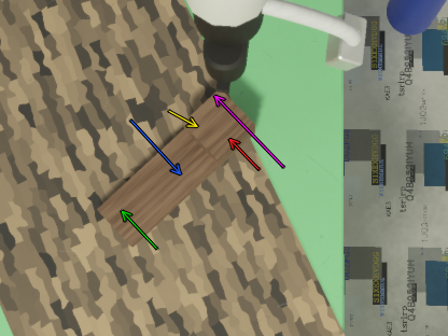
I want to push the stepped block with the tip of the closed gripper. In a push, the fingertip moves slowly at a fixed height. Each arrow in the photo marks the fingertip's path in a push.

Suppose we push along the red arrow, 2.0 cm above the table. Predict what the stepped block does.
It slides, and turns counterclockwise by about 10° (seen from above).
